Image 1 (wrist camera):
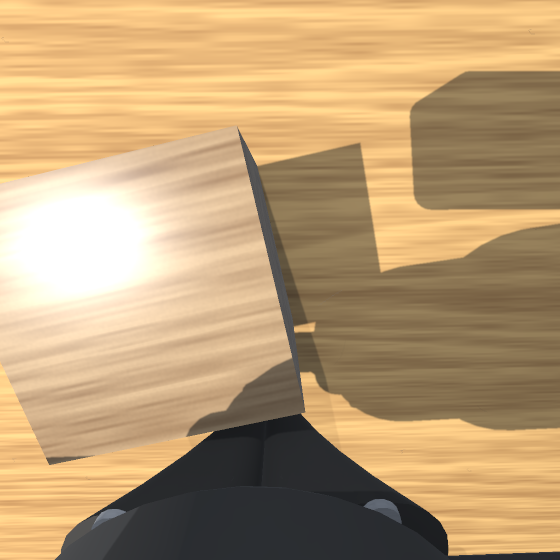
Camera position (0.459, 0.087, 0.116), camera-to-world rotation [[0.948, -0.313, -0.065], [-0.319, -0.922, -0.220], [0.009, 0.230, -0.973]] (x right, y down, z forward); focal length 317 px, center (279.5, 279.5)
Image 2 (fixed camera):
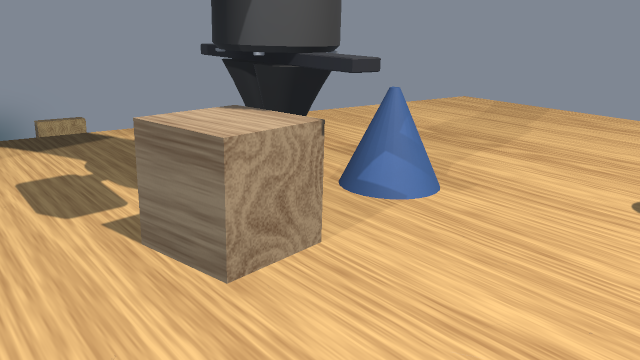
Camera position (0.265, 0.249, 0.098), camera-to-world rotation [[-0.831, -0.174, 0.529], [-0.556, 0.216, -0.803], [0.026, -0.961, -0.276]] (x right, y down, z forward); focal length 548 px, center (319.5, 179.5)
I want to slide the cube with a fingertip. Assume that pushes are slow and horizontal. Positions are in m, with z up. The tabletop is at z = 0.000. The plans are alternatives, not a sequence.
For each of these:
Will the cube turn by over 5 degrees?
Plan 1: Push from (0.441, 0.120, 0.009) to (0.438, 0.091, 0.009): Yes.
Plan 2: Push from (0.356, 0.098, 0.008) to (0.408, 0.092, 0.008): Yes.
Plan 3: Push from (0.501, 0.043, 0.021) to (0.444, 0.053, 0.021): Yes.
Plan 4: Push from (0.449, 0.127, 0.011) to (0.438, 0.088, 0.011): Yes.
